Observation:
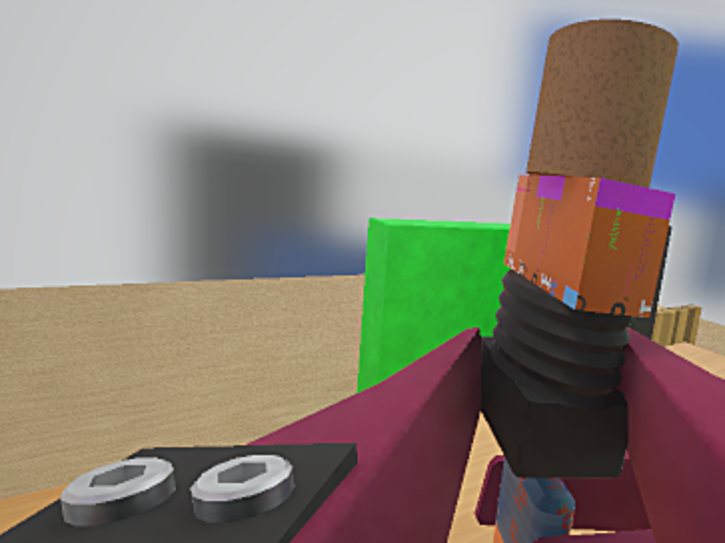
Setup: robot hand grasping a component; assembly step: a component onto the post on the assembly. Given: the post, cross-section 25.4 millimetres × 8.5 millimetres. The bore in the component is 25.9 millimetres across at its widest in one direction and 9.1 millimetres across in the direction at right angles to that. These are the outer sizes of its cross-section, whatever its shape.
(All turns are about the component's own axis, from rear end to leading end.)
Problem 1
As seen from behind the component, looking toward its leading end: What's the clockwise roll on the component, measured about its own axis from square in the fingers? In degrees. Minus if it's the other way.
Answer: -19
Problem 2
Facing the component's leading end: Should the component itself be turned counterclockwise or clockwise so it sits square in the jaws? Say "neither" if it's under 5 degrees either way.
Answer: counterclockwise
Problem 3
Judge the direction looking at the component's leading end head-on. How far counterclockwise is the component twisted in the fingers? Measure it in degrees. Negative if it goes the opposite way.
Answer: -19
